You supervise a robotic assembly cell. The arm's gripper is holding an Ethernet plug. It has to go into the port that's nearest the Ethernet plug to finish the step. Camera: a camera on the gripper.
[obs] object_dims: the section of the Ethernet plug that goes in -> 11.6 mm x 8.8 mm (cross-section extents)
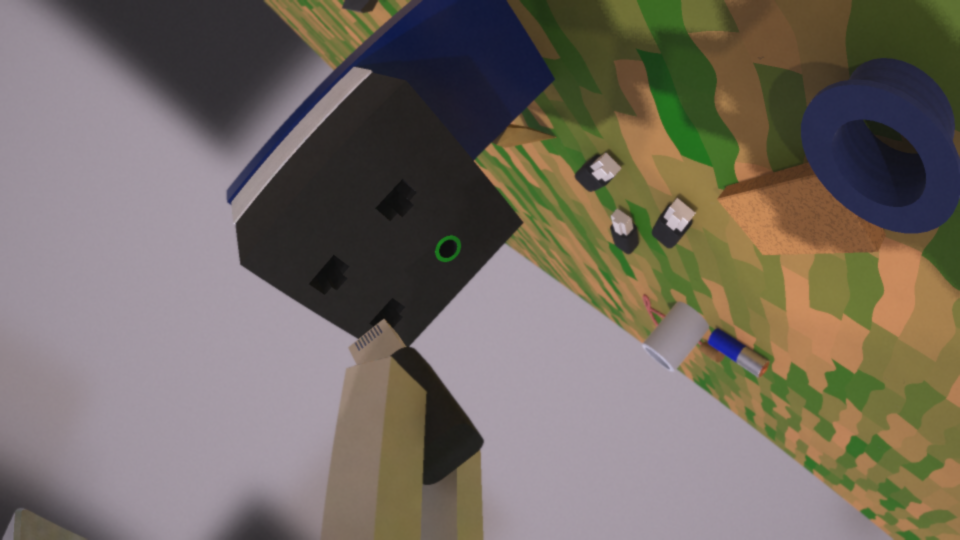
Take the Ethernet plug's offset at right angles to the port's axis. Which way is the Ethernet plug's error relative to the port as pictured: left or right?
Right

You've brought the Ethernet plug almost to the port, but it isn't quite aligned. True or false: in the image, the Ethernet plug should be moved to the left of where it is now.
True

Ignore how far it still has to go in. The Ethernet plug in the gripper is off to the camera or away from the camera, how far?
Away from the camera, 3.9 mm.

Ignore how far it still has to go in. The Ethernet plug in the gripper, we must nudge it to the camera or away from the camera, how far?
To the camera, 3.9 mm.

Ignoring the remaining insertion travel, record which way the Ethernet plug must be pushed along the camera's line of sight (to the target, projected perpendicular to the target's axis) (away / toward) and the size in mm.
Toward, 3.9 mm

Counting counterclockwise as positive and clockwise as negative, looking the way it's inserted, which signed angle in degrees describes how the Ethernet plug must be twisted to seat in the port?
12°

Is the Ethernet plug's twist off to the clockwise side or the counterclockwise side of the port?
clockwise
